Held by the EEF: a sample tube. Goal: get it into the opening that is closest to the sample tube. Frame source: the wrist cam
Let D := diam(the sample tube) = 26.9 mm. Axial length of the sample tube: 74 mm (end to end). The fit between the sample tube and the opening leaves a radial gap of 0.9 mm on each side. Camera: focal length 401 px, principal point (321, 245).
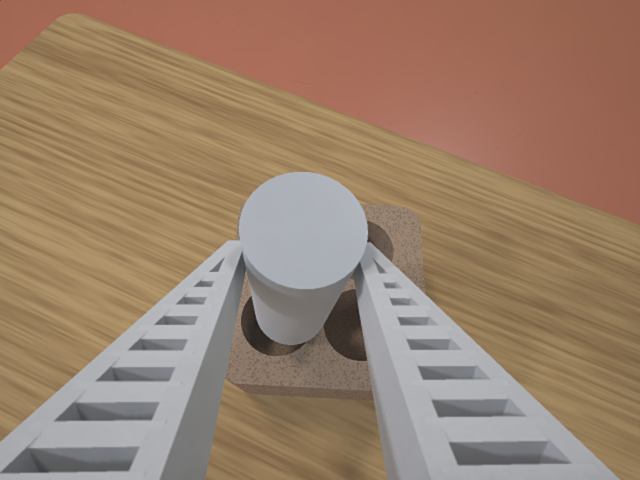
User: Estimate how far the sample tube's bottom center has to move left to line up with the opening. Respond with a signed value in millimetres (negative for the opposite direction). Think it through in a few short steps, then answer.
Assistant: Bottom at (291, 309), opening at (277, 318)
Gap along the axis ≈ 6.3 mm
Pushed straight in, it lands at (291, 313)
Its miss has a component of 13.5 px right
Scale that way ≈ 2.55 px/mm
Offset = 13.5 / 2.55 = 5.3 mm
Final answer: 5.3
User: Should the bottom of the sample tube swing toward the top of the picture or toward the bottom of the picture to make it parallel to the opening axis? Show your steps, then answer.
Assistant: Bottom at (291, 309)
50 mm back along its center line: (298, 265)
If it were straight, that would be at (288, 259)
The difference has a component of 5.6 px toward the bottom of the picture
At about 3.5 px/mm, that's 5.6 / 3.5 = 1.6 mm
Its tail end leans asin(1.6 / 50) = 2° that way, so its bottom points toward the top of the picture
Final answer: down
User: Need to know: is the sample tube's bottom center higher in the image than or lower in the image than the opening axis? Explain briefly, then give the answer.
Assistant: Bottom at (291, 309), opening at (277, 318)
Gap along the axis ≈ 6.3 mm
Pushed straight in, it lands at (291, 313)
Its miss has a component of 5.6 px toward the top of the picture
Scale that way ≈ 2.51 px/mm
Offset = 5.6 / 2.51 = 2.2 mm
Final answer: higher
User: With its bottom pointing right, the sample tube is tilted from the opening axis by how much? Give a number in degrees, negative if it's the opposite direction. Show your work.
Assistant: Bottom at (291, 309)
50 mm back along its center line: (298, 265)
If it were straight, that would be at (288, 259)
The difference has a component of 9.8 px right
At about 3.77 px/mm, that's 9.8 / 3.77 = 2.6 mm
Its tail end leans asin(2.6 / 50) = 3° that way, so its bottom points left
Final answer: -3
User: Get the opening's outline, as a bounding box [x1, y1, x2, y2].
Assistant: [240, 284, 314, 356]
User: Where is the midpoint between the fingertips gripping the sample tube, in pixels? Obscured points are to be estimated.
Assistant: (299, 252)
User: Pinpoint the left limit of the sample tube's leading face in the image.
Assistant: (259, 308)
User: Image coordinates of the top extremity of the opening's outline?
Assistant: (279, 284)
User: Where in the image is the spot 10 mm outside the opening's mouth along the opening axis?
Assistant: (276, 312)
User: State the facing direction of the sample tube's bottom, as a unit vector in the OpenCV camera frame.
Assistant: [-0.11, 0.38, 0.92]
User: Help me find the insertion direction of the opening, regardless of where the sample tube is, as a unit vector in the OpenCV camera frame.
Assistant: [-0.05, 0.41, 0.91]
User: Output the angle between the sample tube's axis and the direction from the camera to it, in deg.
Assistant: 13
